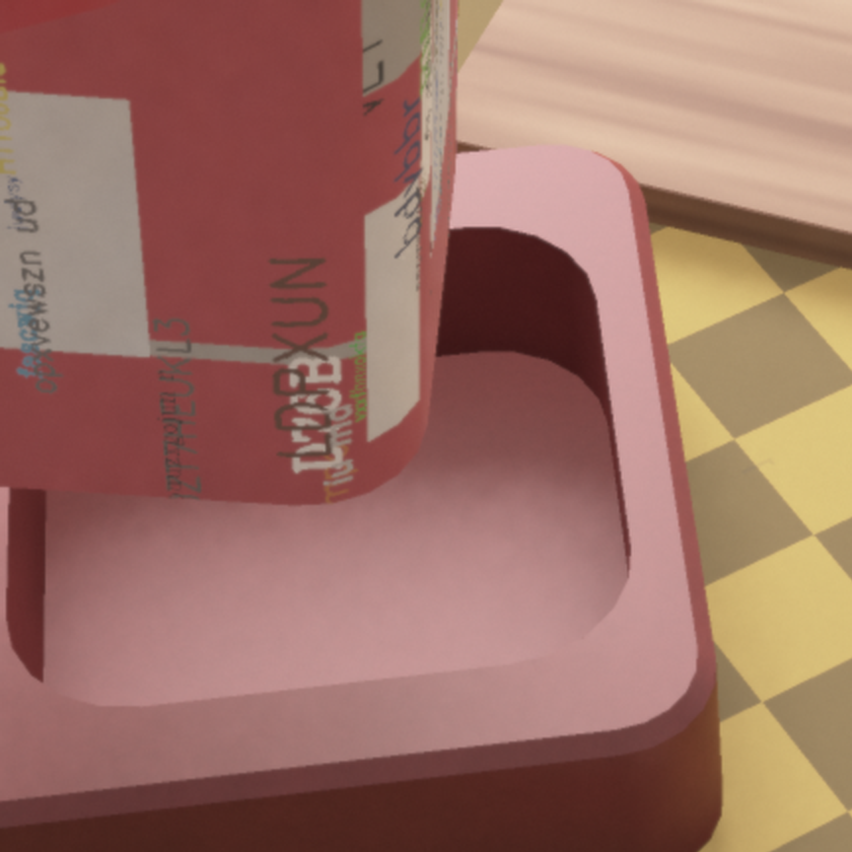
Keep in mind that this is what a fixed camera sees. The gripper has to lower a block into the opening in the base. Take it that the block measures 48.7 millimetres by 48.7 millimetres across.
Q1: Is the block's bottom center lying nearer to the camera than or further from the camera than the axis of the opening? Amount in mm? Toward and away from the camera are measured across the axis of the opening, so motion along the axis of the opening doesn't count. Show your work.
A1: Bottom at (140, 273), opening at (313, 451)
Gap along the axis ≈ 25.2 mm
Pushed straight in, it lands at (188, 482)
Its miss has a component of 5.9 px nearer to the camera
Scale that way ≈ 8.38 px/mm
Offset = 5.9 / 8.38 = 0.7 mm
=> Nearer, 0.7 mm
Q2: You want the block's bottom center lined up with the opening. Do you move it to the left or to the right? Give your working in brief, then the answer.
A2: Bottom at (140, 273), opening at (313, 451)
Gap along the axis ≈ 25.2 mm
Pushed straight in, it lands at (188, 482)
Its miss has a component of 128.2 px to the left
Scale that way ≈ 11.64 px/mm
Offset = 128.2 / 11.64 = 11.0 mm
=> Right
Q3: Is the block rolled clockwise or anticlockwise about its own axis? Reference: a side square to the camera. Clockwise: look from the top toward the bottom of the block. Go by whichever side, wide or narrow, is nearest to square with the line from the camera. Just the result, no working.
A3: Clockwise
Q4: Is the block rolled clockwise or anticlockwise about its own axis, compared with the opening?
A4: Clockwise
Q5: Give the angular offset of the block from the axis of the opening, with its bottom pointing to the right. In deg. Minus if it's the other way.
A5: -6
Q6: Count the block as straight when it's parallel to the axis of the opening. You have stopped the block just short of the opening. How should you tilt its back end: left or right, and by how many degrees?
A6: Left, 6°
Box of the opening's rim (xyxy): [3, 214, 645, 722]
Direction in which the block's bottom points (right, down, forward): [-0.09, 0.65, 0.76]
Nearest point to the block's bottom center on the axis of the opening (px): (274, 241)
